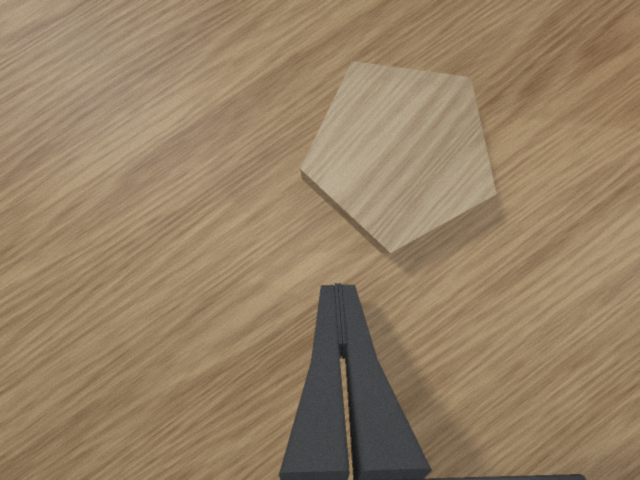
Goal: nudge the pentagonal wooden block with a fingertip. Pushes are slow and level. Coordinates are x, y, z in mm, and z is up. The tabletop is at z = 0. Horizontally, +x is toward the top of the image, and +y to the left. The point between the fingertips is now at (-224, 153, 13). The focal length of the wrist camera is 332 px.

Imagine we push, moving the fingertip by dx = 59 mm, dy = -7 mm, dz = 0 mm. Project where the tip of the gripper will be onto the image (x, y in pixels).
(351, 155)

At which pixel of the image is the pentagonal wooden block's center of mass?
(396, 156)

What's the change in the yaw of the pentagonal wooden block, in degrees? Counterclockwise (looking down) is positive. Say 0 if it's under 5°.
-23
